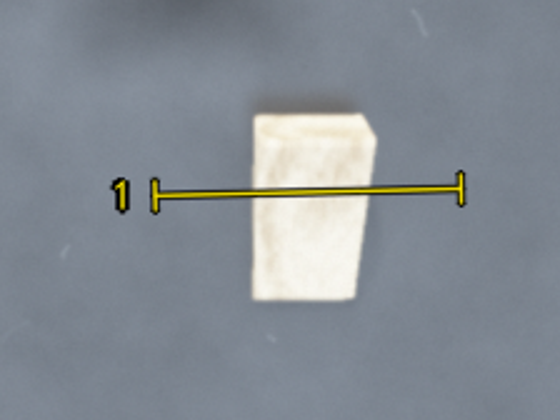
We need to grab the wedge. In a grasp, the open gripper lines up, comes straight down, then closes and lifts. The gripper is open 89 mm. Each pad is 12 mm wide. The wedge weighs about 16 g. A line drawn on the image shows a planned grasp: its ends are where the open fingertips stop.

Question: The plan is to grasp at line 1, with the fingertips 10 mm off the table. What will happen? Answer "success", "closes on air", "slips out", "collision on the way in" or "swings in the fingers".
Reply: success
